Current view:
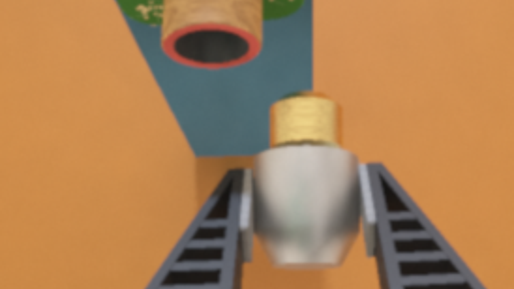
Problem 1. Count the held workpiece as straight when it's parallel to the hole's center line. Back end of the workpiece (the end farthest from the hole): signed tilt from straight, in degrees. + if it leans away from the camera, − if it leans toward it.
3°
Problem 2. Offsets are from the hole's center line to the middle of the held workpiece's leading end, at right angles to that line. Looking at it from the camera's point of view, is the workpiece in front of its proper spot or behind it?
behind
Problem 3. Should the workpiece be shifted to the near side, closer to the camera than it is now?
Yes
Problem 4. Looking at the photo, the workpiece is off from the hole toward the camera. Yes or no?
No
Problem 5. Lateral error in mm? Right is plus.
20.7 mm
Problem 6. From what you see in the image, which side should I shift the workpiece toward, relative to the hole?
The left
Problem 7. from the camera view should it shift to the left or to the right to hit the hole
to the left
